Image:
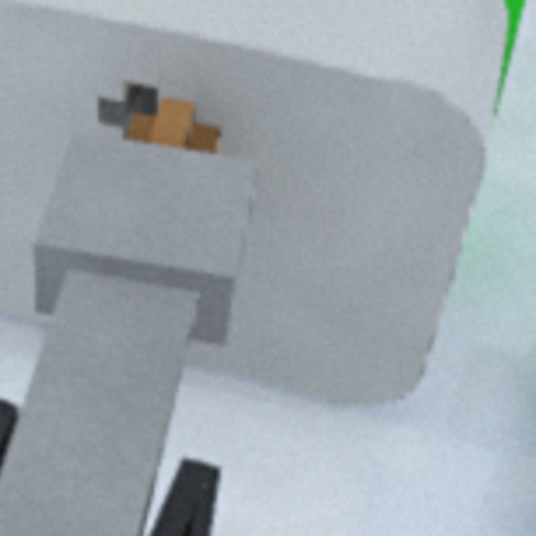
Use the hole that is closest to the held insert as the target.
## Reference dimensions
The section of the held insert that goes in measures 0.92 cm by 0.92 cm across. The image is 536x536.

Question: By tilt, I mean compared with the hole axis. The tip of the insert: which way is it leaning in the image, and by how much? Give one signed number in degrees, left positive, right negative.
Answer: 6°

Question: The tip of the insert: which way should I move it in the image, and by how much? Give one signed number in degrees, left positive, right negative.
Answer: -6°

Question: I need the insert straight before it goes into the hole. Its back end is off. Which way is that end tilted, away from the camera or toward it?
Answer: Toward the camera.

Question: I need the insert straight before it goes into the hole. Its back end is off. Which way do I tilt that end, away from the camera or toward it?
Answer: Away from the camera.

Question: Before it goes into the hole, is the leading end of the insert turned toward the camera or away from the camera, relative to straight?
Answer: away

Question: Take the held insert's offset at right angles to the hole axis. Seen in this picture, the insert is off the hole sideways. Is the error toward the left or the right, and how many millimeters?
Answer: Toward the right, 4.2 mm

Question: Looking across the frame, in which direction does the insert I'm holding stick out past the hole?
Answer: To the right.
